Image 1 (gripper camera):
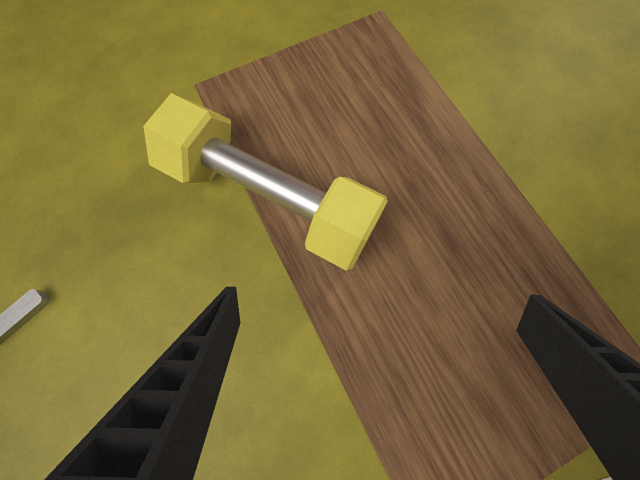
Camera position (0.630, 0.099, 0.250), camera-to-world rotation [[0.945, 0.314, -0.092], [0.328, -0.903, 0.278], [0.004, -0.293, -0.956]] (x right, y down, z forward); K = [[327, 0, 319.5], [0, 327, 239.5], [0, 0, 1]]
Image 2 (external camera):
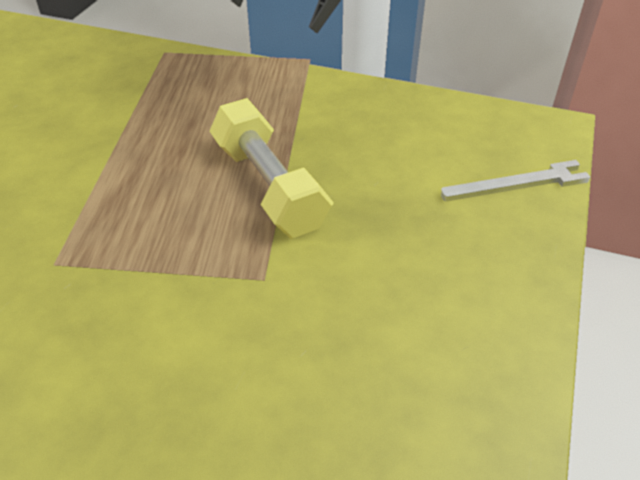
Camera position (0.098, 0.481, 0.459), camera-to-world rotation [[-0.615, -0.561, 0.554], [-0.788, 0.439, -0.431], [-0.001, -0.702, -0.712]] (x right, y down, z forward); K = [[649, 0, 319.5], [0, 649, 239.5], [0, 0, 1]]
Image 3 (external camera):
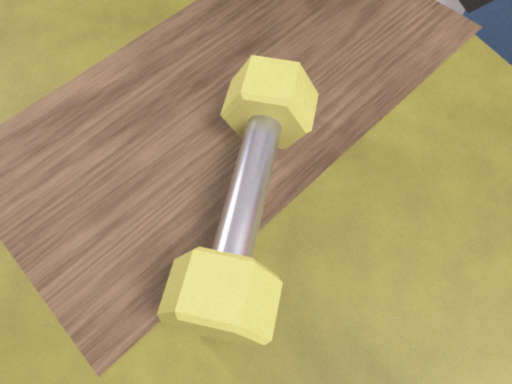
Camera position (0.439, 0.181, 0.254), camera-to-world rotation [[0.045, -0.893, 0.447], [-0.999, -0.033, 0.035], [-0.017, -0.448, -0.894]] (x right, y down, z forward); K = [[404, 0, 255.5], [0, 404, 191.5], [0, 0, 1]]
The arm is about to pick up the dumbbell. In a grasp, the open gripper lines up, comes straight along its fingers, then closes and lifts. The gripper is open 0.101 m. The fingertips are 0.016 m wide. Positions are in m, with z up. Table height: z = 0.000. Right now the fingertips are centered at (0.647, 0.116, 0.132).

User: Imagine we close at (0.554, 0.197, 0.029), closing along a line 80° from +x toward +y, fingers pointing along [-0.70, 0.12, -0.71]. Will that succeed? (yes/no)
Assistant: yes
